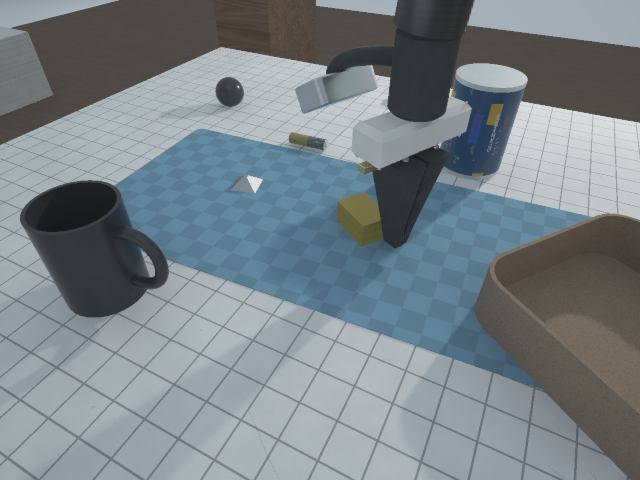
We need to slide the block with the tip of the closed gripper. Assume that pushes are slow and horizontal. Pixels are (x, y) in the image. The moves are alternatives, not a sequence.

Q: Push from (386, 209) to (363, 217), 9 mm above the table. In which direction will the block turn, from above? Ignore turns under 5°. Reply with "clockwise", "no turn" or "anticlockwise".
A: anticlockwise

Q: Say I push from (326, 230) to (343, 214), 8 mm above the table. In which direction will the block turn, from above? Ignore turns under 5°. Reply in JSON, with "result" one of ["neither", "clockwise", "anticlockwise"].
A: {"result": "clockwise"}

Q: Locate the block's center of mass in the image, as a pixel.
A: (362, 218)

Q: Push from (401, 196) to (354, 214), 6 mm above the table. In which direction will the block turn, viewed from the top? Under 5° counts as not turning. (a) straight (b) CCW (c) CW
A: b

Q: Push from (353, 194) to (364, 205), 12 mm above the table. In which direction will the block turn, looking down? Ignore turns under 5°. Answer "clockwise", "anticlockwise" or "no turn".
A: clockwise

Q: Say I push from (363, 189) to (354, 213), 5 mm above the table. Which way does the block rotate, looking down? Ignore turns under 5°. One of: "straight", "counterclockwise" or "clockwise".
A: counterclockwise

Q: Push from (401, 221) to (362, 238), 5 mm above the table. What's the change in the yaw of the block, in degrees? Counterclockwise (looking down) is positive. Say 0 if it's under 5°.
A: -61

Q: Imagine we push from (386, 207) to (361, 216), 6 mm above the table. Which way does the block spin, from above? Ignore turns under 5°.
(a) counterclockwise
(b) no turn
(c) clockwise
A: a

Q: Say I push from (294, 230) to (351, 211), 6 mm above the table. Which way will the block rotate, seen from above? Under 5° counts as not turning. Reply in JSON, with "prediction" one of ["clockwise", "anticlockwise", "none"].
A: {"prediction": "clockwise"}
